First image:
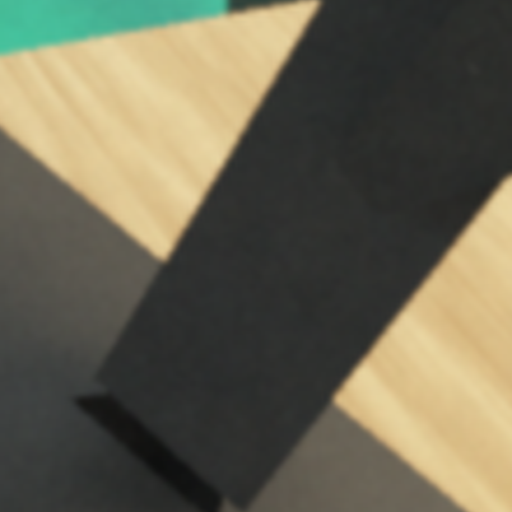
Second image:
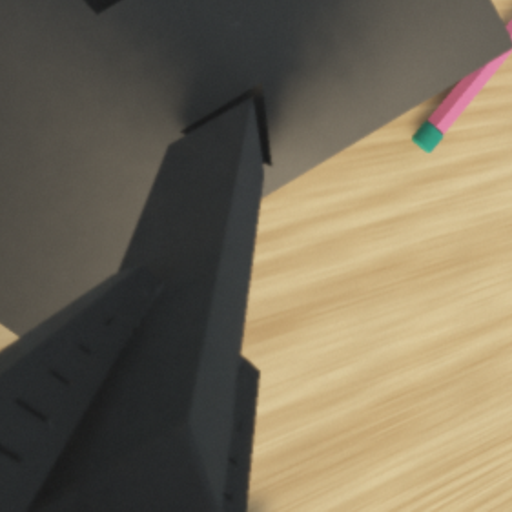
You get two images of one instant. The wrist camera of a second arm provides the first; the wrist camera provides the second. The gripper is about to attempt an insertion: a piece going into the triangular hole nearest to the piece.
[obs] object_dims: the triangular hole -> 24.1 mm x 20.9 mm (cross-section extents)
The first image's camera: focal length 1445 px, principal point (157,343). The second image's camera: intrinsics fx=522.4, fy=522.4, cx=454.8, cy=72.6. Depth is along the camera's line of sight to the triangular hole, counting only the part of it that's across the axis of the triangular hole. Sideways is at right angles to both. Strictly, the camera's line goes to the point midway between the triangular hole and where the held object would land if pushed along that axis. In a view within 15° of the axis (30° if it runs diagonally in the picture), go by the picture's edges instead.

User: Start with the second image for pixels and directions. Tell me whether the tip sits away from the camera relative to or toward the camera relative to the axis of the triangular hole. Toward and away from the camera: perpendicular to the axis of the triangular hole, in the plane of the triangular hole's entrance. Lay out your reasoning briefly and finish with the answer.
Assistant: The second image: tip at (229,138), triangular hole at (238,127)
The first image: tip at (196,421), triangular hole at (176,431)
Let g be the gap along the axis, d the offset away from the second image's camera, and s the offset to the right in the second image
s ≈ -0.9 mm
In the second image it looks 3.1 mm out along the axis: 0.47 g + 0.88 d + 0.01 s = 3.1
In the first image it looks 1.6 mm across the axis (right is positive): 0.95 d - 0.32 s = 1.6
Solving: g = 4.0 mm, d = 1.4 mm
Answer: Away
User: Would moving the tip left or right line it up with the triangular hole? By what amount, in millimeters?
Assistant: Right, 0.9 mm
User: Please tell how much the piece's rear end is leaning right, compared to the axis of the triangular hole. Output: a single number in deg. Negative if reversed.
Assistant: 6
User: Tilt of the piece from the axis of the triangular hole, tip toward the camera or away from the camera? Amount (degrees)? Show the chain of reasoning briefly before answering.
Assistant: Tip at (229,138)
50 mm back along its center line: (187,316)
If it were straight, that would be at (166,286)
The difference has a component of 28.3 px away from the camera
At about 5.11 px/mm, that's 28.3 / 5.11 = 5.5 mm
Its rear end leans asin(5.5 / 50) = 6° that way, so its tip points toward the camera
Answer: Toward, 6°
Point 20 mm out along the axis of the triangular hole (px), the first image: (230,332)
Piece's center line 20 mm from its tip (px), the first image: (272,313)
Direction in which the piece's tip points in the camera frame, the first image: [-0.40, 0.63, 0.66]
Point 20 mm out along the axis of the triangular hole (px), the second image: (221,169)
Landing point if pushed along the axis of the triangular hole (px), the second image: (232,131)
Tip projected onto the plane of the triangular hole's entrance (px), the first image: (186,439)
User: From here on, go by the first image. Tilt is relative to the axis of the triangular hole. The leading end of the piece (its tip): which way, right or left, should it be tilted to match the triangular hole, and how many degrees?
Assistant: Right, 4°
